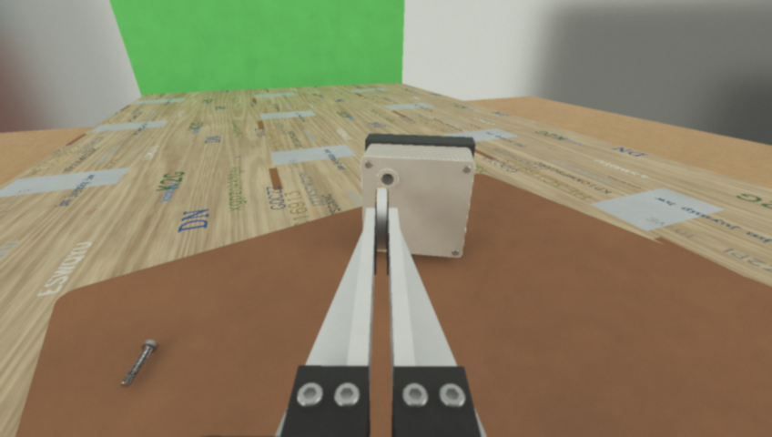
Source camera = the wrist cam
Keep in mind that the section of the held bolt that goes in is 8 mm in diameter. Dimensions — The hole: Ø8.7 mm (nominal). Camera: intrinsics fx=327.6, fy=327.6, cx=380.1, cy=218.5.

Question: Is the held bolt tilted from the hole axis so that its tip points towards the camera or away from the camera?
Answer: Away
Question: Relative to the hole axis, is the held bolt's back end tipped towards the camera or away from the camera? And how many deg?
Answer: Towards, 2 degrees
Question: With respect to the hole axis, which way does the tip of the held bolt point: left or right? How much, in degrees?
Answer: Left, 7 degrees
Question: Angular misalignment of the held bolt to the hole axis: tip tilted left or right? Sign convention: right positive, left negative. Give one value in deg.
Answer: -7
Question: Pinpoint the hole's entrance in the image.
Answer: (387, 179)
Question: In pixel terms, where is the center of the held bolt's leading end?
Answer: (381, 191)
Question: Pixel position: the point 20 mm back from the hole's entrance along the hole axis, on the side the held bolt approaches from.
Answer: (383, 191)
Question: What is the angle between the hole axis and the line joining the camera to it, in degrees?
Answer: 23 degrees
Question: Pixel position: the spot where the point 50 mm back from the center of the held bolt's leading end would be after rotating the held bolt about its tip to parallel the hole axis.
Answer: (367, 233)
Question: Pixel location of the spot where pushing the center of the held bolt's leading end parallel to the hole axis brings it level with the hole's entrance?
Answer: (386, 178)
